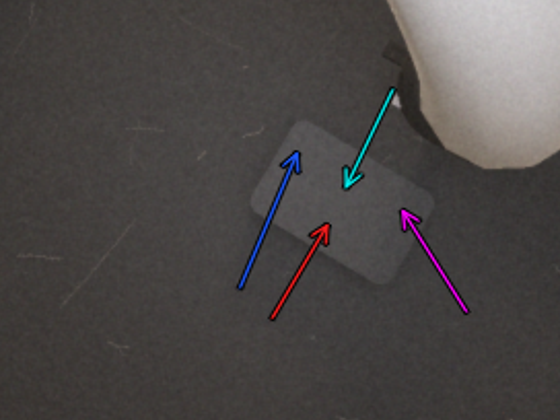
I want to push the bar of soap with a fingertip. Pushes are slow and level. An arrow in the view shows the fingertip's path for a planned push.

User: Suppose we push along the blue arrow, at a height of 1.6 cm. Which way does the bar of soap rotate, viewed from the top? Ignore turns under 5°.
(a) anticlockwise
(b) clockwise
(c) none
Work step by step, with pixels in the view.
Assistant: The push goes from [240, 287] to [296, 153].
In the view, it goes mostly up.
The center of mass is at [341, 201].
The push's line passes left of the center of mass.
Pushing up, left of the center of mass, turns it clockwise.
Answer: b
